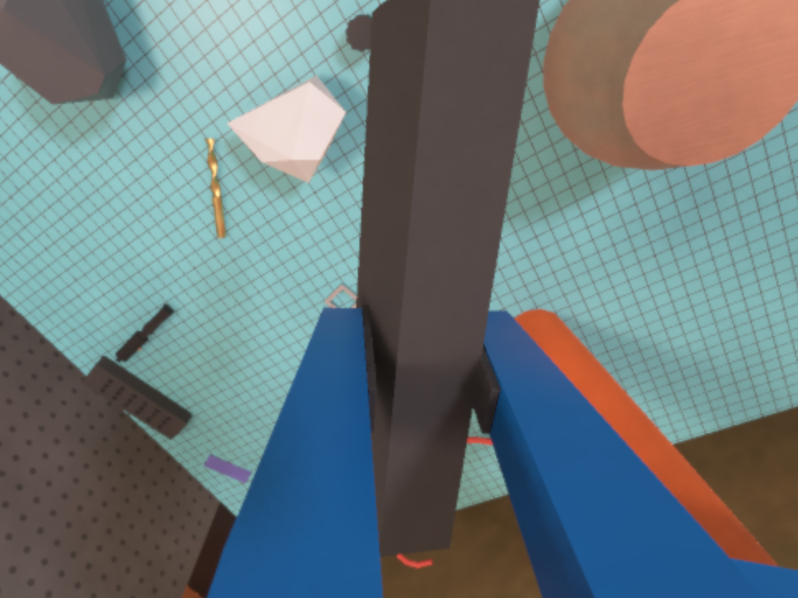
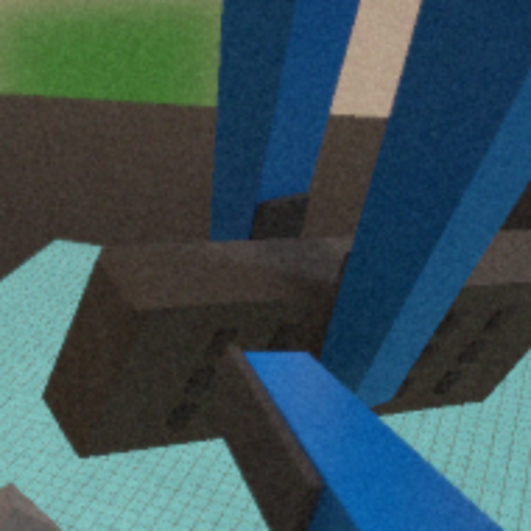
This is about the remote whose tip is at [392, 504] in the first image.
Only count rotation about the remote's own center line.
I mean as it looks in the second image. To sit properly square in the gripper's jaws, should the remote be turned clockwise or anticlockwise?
Anticlockwise

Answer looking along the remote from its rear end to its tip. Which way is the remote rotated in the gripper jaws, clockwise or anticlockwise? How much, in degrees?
Anticlockwise, 10.3°

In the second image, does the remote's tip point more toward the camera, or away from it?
Toward

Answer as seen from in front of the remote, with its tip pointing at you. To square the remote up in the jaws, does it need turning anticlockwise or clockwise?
Anticlockwise
